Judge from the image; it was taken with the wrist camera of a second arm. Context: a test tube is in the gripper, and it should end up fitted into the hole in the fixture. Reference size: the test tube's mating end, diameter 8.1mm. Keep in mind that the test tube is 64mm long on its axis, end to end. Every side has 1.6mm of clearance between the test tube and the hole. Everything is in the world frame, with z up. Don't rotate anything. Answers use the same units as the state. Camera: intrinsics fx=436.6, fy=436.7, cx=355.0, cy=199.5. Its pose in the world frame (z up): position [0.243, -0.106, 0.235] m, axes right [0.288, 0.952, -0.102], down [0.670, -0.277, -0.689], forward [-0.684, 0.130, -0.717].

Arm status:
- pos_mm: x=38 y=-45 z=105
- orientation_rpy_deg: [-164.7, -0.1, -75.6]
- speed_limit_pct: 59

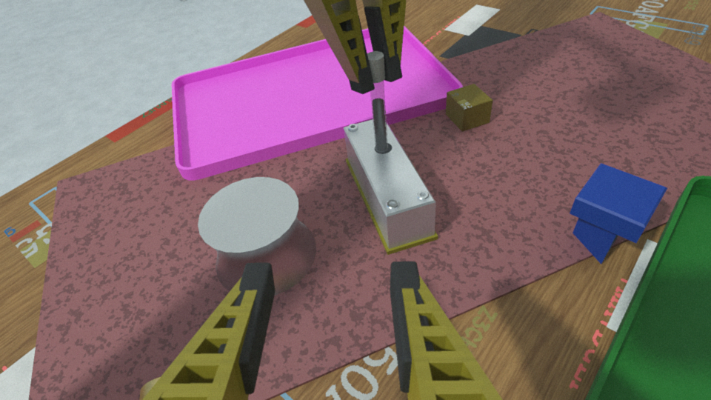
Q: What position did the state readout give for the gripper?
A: x=38 y=-45 z=105
